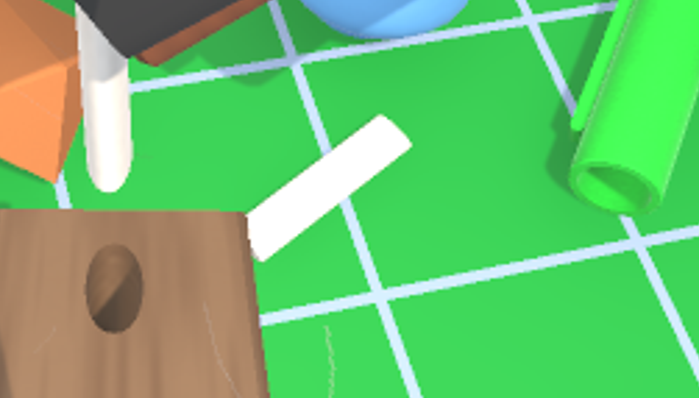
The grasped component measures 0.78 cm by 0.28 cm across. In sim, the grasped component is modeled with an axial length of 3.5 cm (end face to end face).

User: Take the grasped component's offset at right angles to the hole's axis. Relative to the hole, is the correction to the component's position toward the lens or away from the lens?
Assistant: Away from the lens
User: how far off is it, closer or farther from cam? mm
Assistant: closer, 1 mm
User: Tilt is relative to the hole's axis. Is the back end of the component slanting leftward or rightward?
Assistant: It slants leftward.
